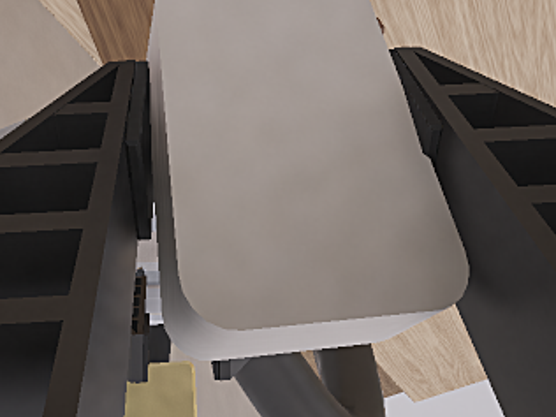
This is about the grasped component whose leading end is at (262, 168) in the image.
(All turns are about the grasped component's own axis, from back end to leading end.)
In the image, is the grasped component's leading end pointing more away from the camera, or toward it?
away
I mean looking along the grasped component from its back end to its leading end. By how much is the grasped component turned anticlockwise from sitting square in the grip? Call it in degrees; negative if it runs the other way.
4
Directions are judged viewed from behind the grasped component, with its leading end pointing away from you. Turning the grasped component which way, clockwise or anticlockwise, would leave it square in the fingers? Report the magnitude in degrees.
4° clockwise
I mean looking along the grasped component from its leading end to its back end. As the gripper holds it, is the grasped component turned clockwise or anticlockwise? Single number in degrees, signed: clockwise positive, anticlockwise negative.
4
